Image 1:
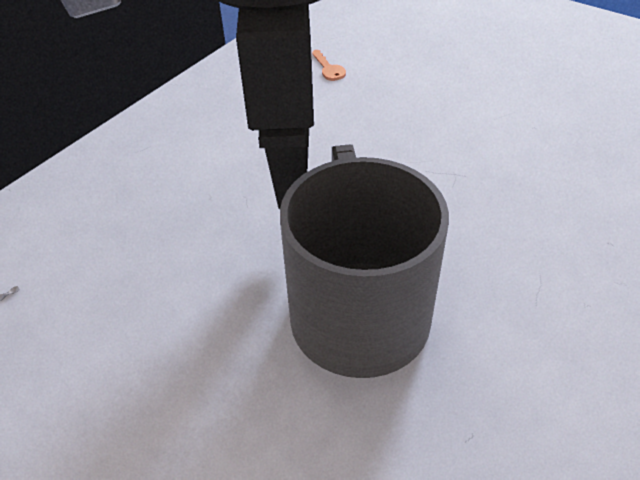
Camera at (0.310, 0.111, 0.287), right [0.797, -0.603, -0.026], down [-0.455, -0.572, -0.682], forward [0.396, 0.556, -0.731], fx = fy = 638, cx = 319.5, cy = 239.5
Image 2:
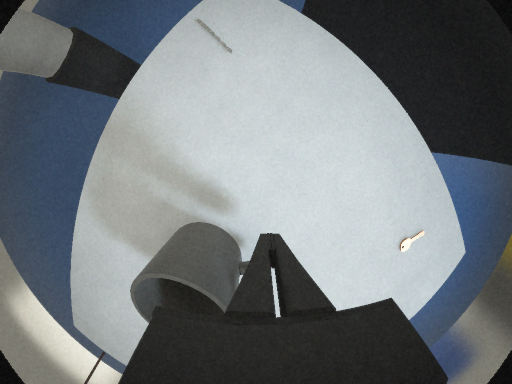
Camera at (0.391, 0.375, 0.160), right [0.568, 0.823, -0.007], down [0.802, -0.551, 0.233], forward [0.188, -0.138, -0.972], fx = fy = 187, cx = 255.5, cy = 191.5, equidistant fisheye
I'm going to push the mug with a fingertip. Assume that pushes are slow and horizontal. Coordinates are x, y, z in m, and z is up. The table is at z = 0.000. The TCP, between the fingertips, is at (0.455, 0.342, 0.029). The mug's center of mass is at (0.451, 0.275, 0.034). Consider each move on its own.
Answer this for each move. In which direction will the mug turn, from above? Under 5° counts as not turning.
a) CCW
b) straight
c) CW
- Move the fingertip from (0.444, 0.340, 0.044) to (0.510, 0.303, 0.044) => c
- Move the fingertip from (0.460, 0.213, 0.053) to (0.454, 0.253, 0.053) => b
